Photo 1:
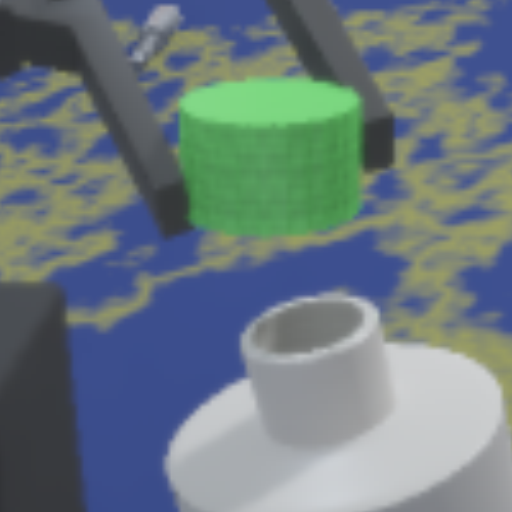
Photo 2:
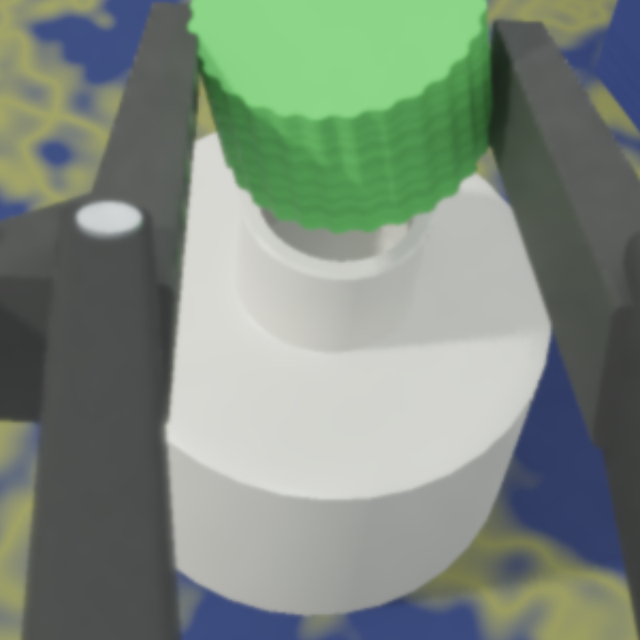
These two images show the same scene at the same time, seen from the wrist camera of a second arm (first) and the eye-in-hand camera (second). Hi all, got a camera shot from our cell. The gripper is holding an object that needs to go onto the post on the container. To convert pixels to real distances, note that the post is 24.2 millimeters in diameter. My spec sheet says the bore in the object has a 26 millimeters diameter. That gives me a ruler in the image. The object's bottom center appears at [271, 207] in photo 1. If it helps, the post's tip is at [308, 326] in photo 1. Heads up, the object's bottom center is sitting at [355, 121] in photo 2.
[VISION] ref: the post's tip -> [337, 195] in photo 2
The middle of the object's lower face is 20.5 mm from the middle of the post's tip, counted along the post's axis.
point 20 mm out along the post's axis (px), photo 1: [282, 220]
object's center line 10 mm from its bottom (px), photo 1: [270, 150]
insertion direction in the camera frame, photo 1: [0.17, 0.92, 0.36]
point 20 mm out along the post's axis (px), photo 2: [352, 87]
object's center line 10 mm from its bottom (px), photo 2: [345, 61]
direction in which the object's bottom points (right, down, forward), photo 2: [0.16, 0.65, 0.74]
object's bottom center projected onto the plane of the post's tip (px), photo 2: [338, 231]
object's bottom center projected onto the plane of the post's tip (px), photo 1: [297, 315]
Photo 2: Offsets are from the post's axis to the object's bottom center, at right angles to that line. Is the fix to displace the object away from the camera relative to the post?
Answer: Yes
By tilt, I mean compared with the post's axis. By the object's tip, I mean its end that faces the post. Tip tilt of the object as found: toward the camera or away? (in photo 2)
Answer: As found, the tip is tilted 2° away from the camera.
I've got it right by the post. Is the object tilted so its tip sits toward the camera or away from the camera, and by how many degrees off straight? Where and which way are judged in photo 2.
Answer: Tip away from the camera, 2°
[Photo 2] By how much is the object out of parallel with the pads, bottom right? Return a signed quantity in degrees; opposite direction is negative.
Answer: 12
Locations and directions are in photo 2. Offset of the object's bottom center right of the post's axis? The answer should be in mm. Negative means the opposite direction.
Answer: 1
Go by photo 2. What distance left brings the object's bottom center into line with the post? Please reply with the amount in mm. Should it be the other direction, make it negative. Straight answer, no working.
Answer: 1
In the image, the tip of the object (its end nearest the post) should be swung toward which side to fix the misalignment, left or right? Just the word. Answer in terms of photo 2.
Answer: left
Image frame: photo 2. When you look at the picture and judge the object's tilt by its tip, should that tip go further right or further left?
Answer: The tip should go further left.
